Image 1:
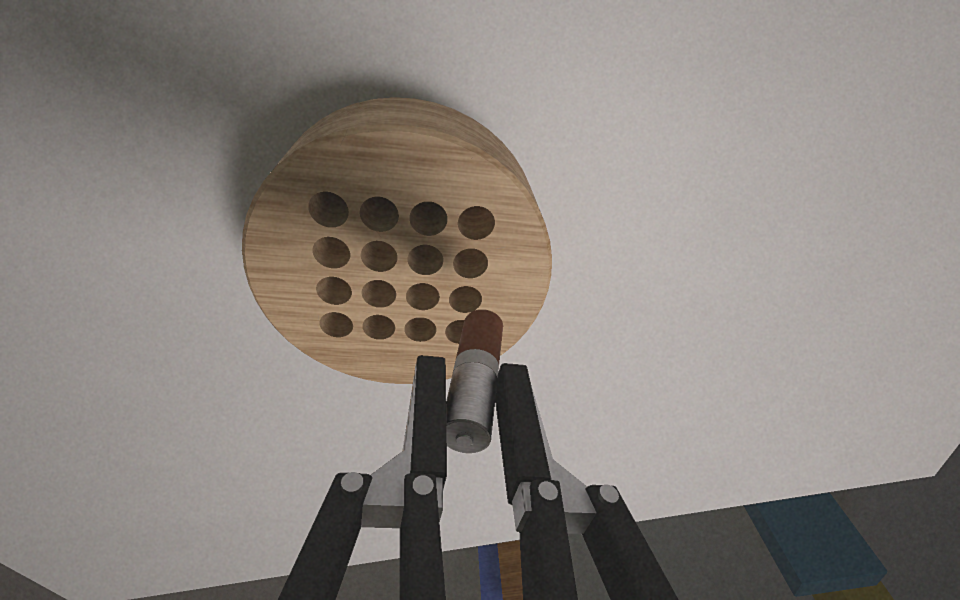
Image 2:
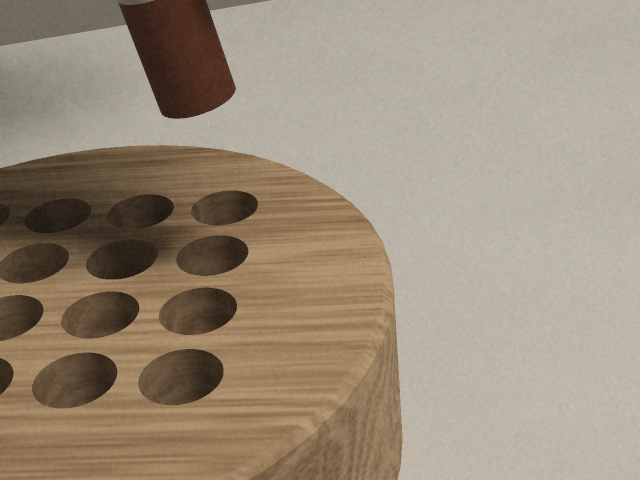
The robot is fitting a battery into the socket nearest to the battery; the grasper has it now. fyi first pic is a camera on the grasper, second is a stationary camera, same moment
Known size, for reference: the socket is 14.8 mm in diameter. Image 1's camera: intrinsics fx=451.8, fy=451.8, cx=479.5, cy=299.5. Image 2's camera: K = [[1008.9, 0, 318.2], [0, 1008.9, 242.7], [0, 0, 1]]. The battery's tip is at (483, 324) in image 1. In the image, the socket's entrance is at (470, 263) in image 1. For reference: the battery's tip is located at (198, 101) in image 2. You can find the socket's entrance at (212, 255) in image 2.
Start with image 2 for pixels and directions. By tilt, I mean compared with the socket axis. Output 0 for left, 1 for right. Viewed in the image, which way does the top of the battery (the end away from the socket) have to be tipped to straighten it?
1
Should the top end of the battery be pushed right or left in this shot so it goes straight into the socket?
Right.
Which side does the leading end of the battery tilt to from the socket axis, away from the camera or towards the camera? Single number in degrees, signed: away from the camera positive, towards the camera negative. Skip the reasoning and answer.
-3
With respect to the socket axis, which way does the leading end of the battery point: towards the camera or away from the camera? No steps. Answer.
Towards
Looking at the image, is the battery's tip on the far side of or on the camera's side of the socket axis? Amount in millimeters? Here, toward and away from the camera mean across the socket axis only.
Camera's side, 4.1 mm
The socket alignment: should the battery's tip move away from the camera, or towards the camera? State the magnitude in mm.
Away, 4.1 mm
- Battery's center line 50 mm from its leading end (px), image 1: (464, 437)
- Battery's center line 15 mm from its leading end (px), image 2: (170, 24)
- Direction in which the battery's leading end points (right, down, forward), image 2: [0.26, 0.82, 0.51]
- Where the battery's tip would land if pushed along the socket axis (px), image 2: (225, 263)
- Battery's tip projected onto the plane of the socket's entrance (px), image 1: (477, 271)
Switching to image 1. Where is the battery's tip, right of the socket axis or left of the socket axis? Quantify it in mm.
Right, 2.4 mm
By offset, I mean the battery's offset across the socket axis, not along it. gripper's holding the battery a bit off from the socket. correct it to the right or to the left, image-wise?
to the left
